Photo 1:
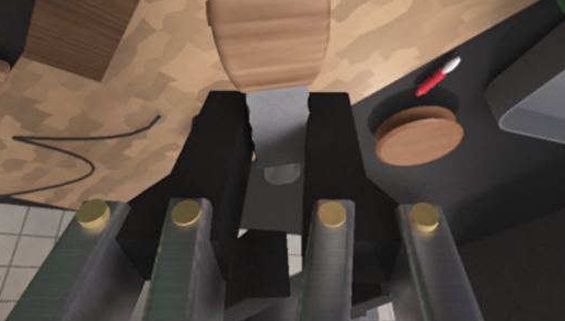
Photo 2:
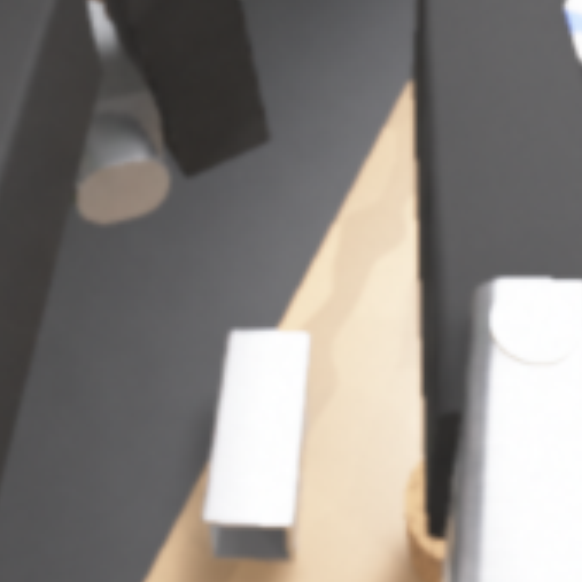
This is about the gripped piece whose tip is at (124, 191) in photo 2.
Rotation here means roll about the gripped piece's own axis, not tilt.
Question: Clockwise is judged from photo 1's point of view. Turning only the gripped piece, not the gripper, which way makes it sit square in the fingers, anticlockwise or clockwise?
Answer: Clockwise

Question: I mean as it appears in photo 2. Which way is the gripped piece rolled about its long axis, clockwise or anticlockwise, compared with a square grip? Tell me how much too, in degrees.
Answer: 13 degrees clockwise
